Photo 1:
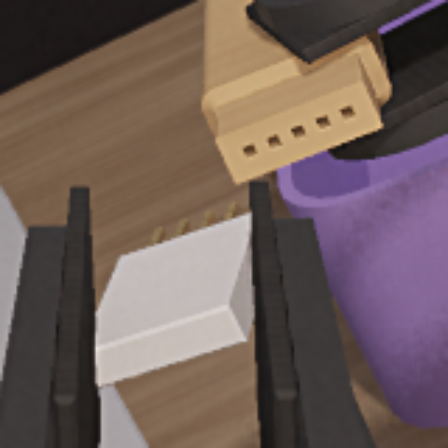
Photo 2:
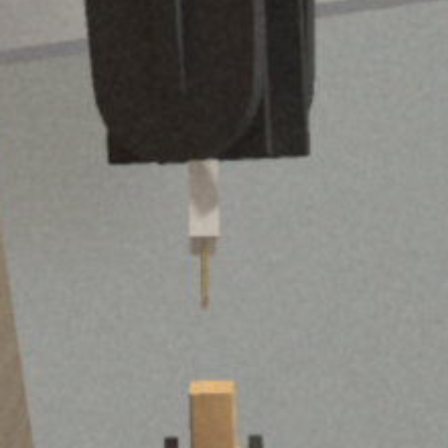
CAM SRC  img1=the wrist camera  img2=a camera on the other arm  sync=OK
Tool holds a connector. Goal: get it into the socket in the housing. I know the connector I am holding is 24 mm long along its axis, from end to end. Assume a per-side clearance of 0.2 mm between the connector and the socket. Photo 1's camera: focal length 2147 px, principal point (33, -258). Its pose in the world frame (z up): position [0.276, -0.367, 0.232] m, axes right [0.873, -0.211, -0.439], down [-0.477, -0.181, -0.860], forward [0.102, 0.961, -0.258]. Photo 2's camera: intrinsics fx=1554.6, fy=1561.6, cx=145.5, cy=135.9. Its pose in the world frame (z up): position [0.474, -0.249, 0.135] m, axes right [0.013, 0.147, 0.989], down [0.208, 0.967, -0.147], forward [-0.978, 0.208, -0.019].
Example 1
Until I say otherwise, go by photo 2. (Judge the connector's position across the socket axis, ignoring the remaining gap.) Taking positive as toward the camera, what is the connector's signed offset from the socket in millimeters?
-9.4 mm
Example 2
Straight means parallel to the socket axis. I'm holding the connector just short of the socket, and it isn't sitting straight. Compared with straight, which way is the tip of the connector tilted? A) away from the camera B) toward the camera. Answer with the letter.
B
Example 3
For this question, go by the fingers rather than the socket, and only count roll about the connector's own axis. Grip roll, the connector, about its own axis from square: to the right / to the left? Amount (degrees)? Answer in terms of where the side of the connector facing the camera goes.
right, 23.0°
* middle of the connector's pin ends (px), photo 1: (210, 214)
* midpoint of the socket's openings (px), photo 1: (298, 133)
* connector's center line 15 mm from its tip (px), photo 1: (181, 293)
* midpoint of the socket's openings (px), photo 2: (211, 386)
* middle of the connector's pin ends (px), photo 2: (204, 303)
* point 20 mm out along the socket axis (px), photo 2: (206, 215)
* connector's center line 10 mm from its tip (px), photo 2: (203, 223)
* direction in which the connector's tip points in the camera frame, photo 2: [0.00, 0.97, -0.23]
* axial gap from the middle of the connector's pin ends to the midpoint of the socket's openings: 9.4 mm
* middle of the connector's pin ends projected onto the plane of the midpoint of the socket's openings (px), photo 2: (207, 379)
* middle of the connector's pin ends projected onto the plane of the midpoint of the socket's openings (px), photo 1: (211, 173)
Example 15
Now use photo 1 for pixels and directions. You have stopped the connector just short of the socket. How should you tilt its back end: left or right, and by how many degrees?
Right, 8.9°
